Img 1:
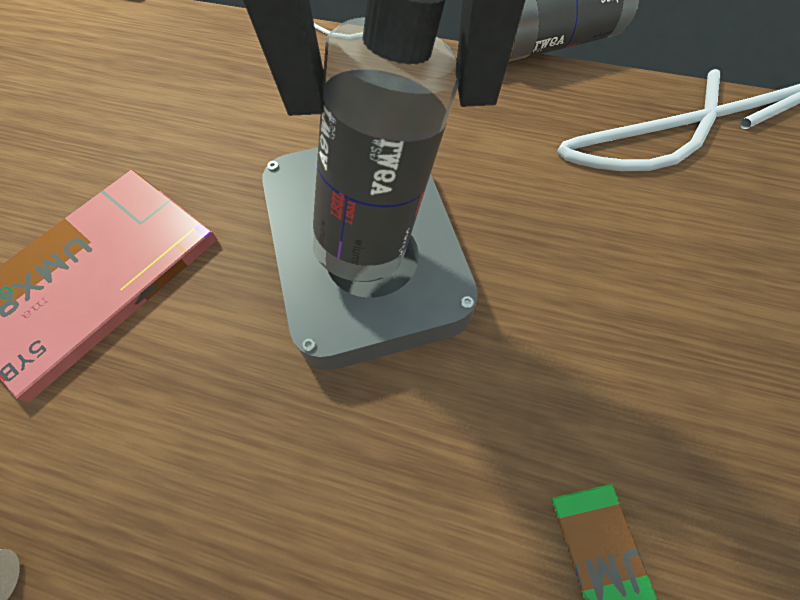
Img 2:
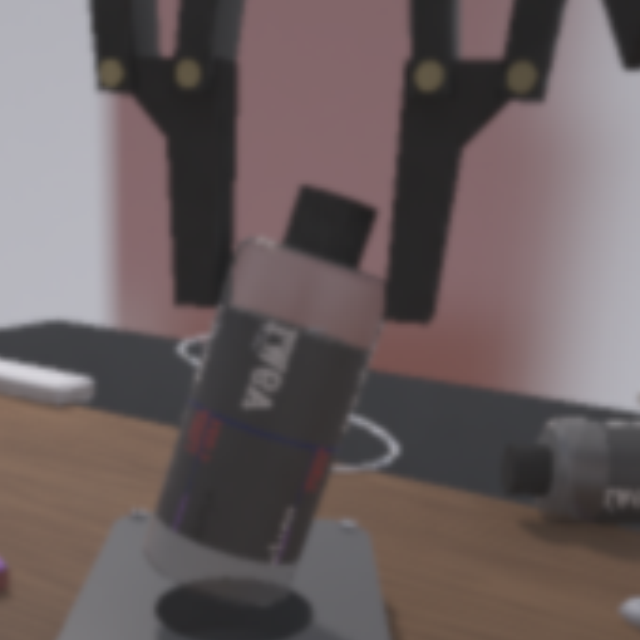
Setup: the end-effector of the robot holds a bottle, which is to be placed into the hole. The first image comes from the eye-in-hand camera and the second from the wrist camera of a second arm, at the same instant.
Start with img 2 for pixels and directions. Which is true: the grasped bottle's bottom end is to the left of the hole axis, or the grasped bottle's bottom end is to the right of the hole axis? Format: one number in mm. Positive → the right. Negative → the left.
-5
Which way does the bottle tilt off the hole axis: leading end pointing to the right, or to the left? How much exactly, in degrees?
left, 16°
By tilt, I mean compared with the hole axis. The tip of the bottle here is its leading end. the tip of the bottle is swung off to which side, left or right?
left
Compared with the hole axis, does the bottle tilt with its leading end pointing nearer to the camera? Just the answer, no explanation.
yes
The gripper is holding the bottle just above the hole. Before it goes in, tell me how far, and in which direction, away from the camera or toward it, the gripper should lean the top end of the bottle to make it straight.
6 degrees, toward the camera
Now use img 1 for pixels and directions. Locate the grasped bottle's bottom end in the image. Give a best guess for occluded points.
(358, 249)
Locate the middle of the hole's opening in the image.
(372, 255)
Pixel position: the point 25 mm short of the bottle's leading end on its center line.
(368, 194)
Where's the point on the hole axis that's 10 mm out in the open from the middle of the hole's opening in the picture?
(369, 240)
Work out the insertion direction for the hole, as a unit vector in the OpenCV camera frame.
[0.03, 0.44, 0.90]
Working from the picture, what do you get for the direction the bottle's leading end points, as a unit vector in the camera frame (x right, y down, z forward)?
[-0.21, 0.59, 0.78]
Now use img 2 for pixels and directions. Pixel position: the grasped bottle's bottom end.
(213, 577)
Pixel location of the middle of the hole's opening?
(234, 609)
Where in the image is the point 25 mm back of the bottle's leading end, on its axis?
(249, 467)
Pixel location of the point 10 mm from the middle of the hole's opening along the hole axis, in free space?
(235, 566)
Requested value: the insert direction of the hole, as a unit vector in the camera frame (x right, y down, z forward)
[-0.03, 0.93, 0.35]
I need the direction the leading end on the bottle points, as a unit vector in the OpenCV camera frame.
[-0.31, 0.92, 0.25]
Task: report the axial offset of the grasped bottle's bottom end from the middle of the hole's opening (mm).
8 mm
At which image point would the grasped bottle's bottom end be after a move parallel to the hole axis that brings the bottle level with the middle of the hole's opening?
(212, 609)
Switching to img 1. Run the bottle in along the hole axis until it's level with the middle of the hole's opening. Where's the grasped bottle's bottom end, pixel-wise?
(360, 260)
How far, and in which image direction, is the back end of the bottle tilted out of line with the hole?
15° to the right
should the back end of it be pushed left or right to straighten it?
left
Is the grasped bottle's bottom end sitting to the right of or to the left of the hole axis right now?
left
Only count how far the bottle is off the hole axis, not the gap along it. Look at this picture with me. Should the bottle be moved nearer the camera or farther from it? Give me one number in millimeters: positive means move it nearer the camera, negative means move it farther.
-1 mm
